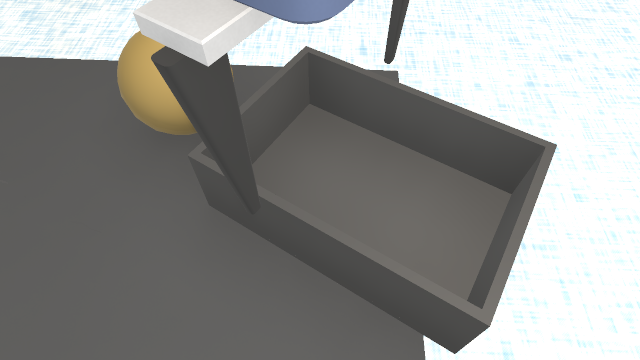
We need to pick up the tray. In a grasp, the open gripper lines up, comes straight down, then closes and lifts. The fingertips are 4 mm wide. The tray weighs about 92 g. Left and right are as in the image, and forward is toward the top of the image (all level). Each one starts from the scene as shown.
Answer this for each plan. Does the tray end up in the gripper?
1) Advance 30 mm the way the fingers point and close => Yes.
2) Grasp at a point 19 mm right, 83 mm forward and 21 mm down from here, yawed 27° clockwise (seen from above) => No.
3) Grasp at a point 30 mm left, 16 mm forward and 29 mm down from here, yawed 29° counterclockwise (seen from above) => No.
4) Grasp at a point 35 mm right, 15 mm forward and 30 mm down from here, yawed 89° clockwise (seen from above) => No.
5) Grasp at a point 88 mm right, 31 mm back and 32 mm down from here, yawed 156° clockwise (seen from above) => No.
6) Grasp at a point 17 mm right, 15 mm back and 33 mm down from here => Yes.
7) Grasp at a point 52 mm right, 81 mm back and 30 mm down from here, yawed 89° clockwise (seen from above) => Yes.
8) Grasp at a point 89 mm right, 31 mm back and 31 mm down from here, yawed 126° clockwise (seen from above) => No.
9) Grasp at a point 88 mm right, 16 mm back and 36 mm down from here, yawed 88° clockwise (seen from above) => Yes.
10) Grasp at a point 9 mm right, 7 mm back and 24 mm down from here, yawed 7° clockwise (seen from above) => Yes.
